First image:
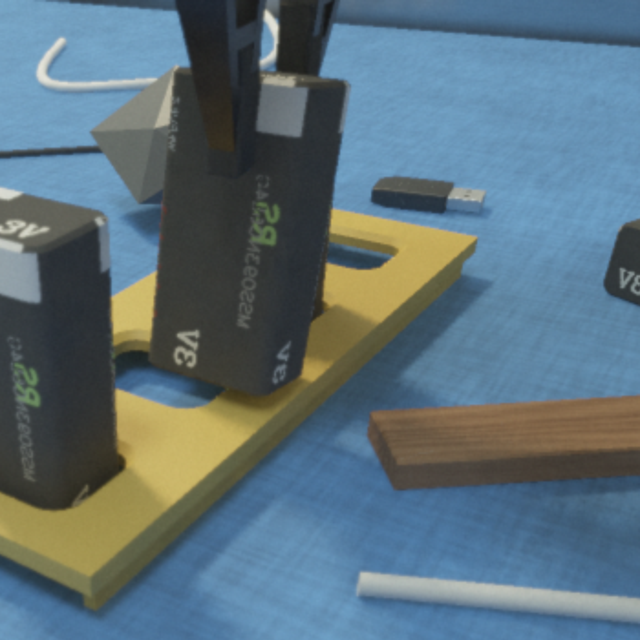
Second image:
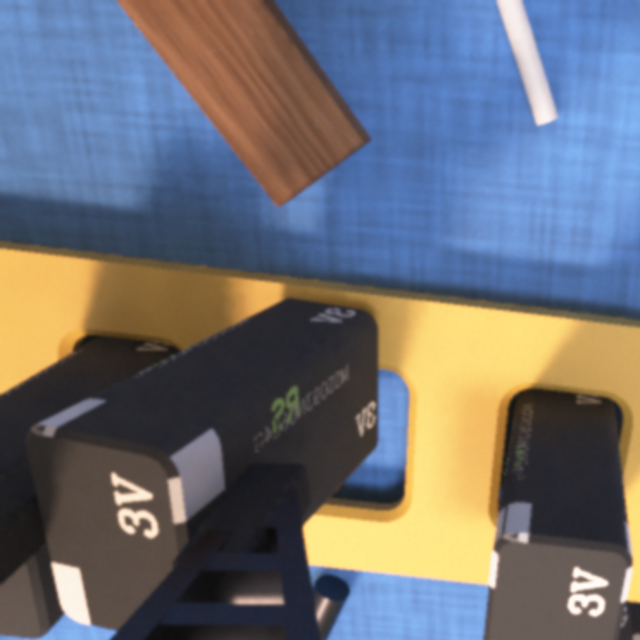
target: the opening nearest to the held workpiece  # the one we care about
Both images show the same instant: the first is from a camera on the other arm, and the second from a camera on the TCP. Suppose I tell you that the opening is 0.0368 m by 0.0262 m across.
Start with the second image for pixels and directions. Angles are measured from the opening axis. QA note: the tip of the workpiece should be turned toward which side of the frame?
Left
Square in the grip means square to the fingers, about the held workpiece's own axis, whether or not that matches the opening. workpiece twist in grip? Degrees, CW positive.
+6°
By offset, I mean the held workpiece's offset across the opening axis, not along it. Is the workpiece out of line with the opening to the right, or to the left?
left
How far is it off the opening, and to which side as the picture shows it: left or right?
1 mm to the left
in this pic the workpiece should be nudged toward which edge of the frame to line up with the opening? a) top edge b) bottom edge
b
